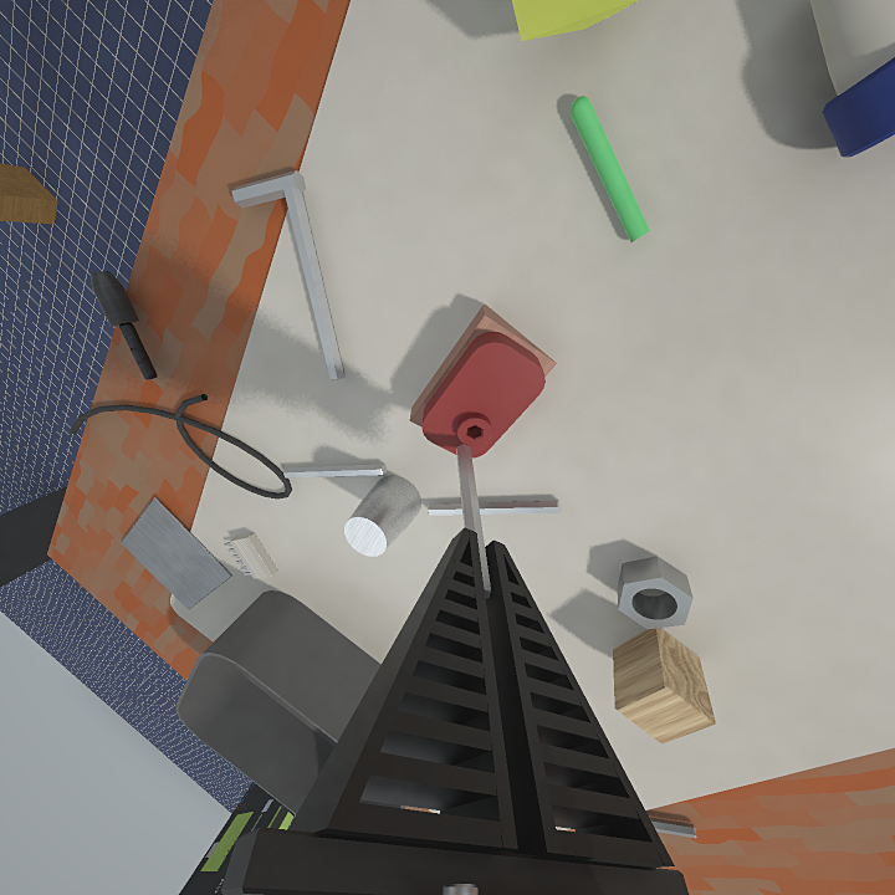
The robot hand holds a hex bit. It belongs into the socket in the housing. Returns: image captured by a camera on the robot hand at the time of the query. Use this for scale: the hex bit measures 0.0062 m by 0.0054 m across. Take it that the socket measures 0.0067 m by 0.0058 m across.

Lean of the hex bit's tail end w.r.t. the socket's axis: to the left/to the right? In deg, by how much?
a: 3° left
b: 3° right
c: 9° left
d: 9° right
b

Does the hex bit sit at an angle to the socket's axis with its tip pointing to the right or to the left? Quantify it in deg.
Left, 3°

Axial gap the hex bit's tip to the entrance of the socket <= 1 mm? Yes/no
Yes

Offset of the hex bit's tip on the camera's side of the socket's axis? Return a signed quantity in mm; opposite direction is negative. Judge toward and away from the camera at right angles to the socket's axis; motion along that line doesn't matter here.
-7

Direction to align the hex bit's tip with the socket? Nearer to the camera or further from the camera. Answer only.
Nearer

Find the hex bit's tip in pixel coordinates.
(463, 449)

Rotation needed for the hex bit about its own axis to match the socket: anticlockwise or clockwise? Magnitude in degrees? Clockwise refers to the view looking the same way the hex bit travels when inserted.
0°

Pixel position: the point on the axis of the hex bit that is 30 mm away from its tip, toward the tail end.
(470, 506)

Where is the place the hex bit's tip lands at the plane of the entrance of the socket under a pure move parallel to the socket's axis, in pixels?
(463, 448)

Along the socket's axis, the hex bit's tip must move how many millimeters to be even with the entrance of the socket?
0 mm

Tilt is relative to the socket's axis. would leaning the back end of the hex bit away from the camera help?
no

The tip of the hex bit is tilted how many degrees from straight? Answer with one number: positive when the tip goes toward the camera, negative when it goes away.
+2°

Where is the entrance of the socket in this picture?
(474, 433)

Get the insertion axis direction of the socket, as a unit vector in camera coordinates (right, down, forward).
[0.00, -0.62, 0.78]

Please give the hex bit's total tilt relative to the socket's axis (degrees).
4°
